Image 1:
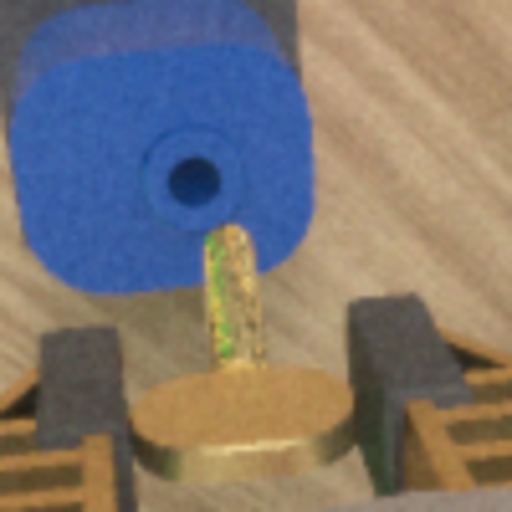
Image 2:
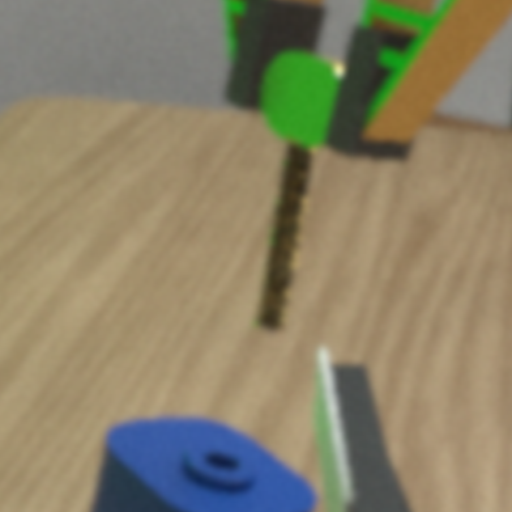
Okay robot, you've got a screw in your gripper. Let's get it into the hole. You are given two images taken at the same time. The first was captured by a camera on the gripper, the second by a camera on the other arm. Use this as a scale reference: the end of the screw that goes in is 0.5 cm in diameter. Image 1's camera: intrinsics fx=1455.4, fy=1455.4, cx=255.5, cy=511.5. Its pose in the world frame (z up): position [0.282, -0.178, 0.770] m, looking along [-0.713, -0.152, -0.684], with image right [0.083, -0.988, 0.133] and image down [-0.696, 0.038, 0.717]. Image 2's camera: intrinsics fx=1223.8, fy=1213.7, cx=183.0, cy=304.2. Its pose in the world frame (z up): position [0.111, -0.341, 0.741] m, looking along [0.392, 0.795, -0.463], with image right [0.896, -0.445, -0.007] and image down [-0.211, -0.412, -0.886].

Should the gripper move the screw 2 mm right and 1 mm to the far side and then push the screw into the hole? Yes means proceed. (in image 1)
No. That move goes the wrong way. Swing the screw's back end 4 degrees right, pivoting on its tip. Move the screw 2 mm left and 1 mm to the far side. Then push it straight in.
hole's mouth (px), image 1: (195, 183)
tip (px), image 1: (229, 246)
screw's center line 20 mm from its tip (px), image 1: (236, 335)
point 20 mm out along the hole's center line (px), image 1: (210, 246)
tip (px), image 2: (269, 326)
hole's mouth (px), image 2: (221, 461)
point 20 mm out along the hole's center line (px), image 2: (249, 348)
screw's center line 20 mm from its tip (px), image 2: (291, 202)
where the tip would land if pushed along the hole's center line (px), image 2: (234, 464)
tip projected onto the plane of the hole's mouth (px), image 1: (207, 169)
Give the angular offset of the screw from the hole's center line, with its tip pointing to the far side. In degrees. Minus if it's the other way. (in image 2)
-2
